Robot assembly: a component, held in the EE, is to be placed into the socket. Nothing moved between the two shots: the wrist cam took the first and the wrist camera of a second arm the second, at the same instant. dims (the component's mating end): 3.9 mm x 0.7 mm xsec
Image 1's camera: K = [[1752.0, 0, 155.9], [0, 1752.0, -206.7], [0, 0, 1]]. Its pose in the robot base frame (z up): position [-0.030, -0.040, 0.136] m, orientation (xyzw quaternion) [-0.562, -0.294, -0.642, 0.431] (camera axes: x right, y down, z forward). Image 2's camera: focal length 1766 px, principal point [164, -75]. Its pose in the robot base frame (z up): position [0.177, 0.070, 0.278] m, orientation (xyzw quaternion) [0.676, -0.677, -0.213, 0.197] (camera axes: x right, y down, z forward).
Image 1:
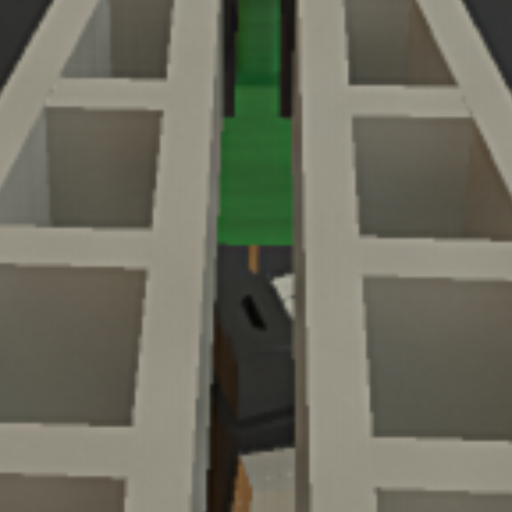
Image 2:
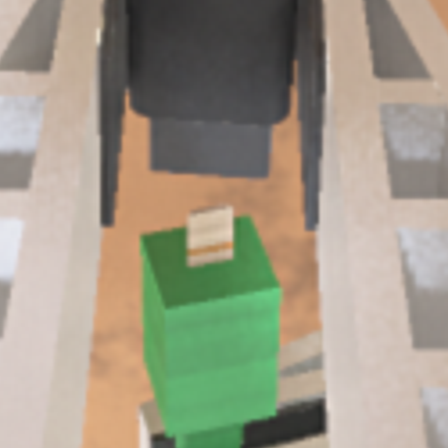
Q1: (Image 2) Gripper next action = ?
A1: Roll the component 20.1 degrees anticlockwise, as seen from its tail end. Then guide it straight in.
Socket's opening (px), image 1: [252, 313]
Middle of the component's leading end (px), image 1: [252, 257]
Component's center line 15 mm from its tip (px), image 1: [255, 118]
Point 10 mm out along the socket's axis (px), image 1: [254, 225]
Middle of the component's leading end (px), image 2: [209, 209]
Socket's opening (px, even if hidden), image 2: [211, 152]
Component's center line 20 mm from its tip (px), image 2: [208, 372]
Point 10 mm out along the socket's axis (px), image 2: [211, 241]
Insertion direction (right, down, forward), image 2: [-0.01, -0.83, -0.56]
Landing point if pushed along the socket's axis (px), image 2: [209, 152]
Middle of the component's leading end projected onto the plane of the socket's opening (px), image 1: [252, 311]
